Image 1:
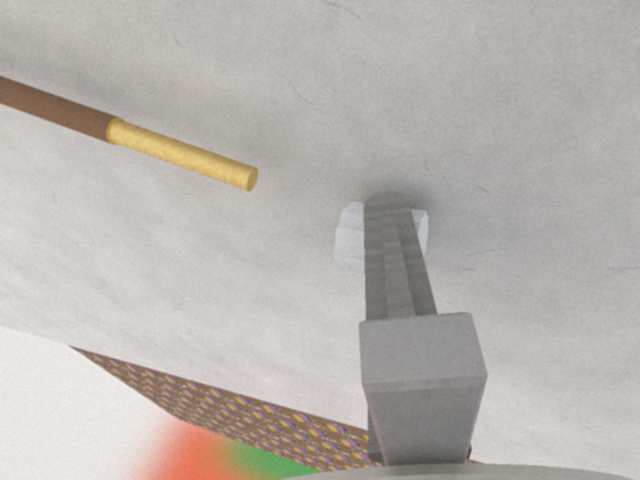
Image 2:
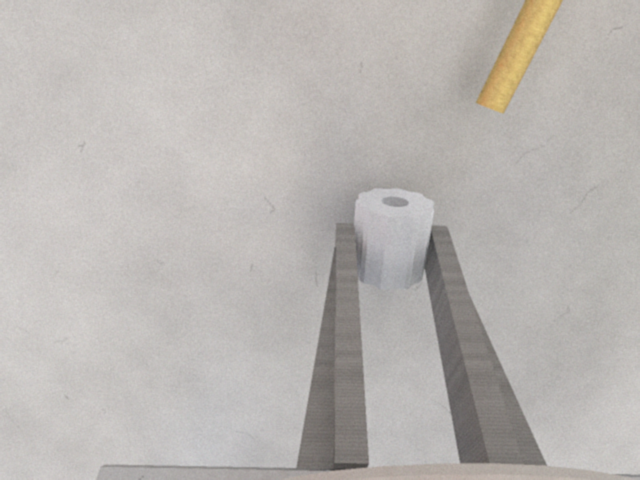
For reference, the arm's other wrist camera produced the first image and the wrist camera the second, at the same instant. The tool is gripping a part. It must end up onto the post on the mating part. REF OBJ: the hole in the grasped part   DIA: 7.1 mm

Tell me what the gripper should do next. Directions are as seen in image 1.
Tilt the part's rear end 11° toward the bottom of the picture and 13° away from the viewer, pivoting on its leading end. Shift the part 6.0 mm toward the top of the picture and 9.3 mm toward the viewer. Then push it straight on.
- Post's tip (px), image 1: (252, 179)
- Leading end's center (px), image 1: (347, 237)
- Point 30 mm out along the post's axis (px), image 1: (357, 217)
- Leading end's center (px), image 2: (395, 201)
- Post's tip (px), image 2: (489, 108)
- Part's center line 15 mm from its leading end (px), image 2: (389, 252)
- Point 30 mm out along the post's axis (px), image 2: (432, 221)
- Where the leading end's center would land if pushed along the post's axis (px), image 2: (444, 91)
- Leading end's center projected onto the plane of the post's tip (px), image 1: (256, 203)
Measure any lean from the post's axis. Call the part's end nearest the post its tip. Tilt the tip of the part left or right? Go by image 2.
Right
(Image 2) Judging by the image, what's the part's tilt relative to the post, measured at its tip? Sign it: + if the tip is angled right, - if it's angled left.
-16°
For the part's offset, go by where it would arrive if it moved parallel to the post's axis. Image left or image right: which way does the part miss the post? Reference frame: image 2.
Image left
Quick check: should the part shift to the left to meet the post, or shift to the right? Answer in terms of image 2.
It should shift to the right.
